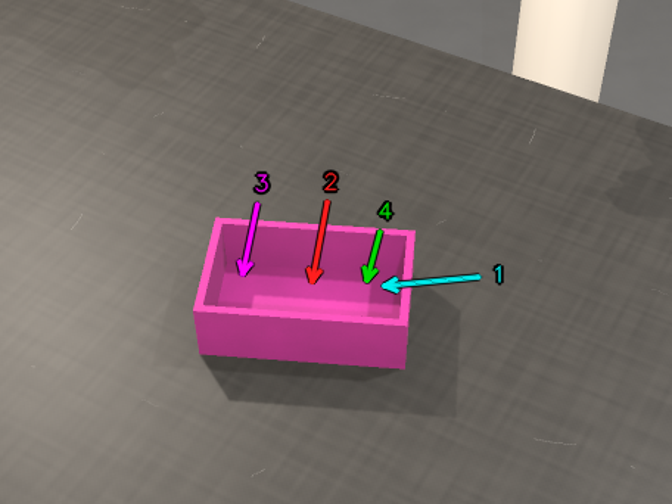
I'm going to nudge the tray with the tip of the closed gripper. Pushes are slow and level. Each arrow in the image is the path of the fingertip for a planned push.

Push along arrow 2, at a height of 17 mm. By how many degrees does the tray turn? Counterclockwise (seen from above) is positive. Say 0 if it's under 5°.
0
